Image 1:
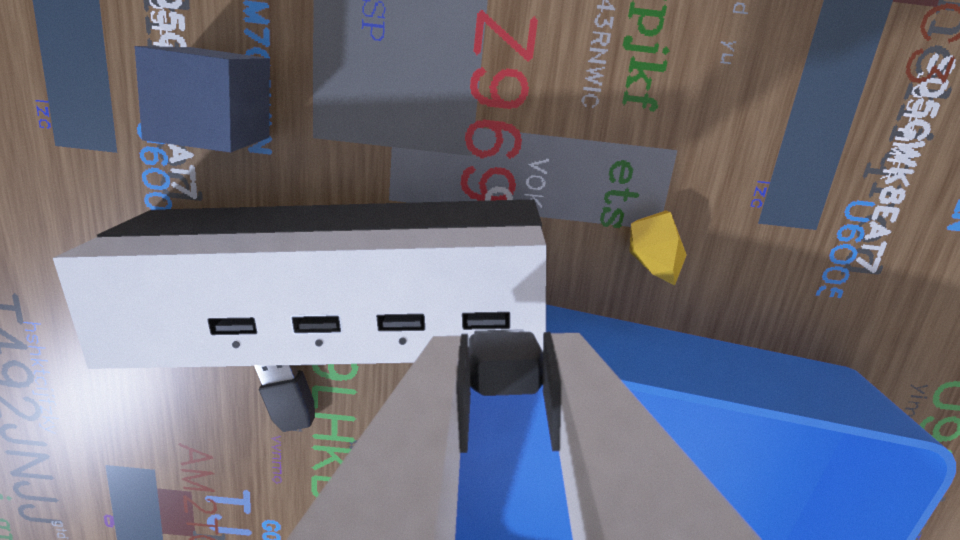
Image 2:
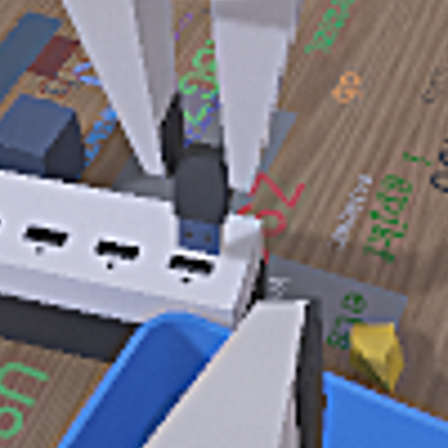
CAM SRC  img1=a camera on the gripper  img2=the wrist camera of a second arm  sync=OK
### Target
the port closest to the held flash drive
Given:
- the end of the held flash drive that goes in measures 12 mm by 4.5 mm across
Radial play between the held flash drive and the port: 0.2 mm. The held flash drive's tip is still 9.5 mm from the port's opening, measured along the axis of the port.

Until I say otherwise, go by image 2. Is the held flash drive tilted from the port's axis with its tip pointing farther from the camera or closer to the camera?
closer

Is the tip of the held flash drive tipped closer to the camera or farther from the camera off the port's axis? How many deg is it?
closer, 13 degrees

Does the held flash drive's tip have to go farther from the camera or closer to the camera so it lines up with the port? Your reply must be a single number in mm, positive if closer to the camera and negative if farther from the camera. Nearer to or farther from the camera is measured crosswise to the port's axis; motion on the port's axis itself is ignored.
-1.4

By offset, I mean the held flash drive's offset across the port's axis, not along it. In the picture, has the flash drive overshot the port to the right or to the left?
It has overshot to the right.

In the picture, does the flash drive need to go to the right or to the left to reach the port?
It needs to go to the left.

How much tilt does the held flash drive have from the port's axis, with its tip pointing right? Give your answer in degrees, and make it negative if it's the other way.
-8

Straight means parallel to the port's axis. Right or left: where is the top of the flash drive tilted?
right

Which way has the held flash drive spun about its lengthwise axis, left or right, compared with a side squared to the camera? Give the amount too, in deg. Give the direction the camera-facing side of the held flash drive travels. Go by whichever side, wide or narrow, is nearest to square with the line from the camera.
Unclear from this view: somewhere between 25 degrees left and 6 degrees right. A closer look or another angle would help.

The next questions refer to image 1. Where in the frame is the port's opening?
[486, 320]

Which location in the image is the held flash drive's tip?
[499, 338]

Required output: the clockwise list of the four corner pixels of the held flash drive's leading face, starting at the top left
[473, 330], [523, 328], [524, 347], [474, 348]

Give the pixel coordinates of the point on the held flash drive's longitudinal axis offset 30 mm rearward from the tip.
[508, 375]

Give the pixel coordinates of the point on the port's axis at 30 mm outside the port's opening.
[485, 384]

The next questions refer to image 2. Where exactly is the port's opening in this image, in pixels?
[191, 265]

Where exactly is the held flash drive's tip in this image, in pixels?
[199, 247]

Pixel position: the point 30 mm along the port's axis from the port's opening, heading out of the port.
[181, 196]

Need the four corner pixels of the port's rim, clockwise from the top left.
[172, 253], [215, 262], [210, 276], [167, 268]

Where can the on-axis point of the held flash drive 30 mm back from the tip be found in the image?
[204, 155]

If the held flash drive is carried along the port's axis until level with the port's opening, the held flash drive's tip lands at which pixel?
[201, 268]

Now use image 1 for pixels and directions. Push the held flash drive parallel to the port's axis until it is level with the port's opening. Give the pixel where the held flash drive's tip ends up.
[498, 321]

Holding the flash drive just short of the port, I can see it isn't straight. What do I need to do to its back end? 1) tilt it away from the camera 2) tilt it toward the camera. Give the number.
1

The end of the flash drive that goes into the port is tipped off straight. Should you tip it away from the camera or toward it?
toward
